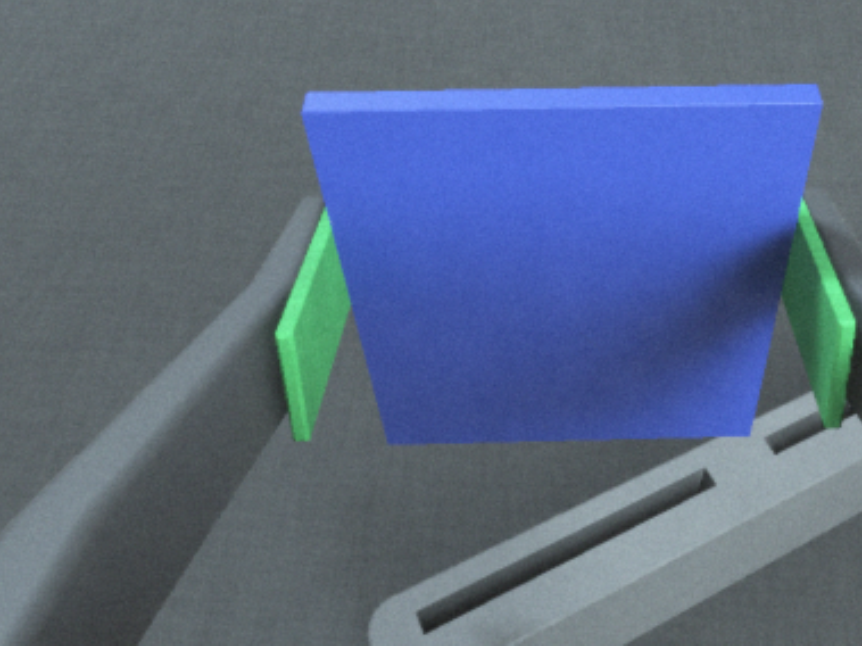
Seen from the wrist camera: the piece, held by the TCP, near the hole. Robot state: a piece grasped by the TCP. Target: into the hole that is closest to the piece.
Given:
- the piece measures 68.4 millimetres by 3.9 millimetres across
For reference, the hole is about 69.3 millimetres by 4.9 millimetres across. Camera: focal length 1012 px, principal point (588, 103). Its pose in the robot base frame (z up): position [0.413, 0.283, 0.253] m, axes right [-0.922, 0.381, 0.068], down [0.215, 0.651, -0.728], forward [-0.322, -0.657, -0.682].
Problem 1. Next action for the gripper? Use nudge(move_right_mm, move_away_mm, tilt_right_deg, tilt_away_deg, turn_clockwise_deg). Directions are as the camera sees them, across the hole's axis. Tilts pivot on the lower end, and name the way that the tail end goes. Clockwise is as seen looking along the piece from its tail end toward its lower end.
nudge(3.7, -5.3, 4, 0, -27)

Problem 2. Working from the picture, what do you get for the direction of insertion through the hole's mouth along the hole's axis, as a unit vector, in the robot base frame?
[0.00, 0.00, -1.00]

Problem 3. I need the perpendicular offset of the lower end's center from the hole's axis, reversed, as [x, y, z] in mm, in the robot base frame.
[-0.7, 6.4, 0.0]

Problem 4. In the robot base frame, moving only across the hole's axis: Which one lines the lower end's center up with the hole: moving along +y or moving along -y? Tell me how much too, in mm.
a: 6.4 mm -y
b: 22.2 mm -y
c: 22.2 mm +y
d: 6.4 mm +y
d

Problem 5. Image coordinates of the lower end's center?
(569, 431)

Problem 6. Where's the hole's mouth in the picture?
(574, 545)

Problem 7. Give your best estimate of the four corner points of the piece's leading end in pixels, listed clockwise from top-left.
(390, 426), (746, 418), (749, 436), (388, 445)

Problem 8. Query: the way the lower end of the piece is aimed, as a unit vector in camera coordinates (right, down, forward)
[0.00, 0.73, 0.68]

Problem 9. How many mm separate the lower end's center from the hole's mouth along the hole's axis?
36.8 mm

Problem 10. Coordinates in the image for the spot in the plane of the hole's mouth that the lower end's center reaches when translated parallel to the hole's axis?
(560, 518)

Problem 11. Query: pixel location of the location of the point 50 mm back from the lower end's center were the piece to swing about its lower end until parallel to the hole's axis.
(587, 269)
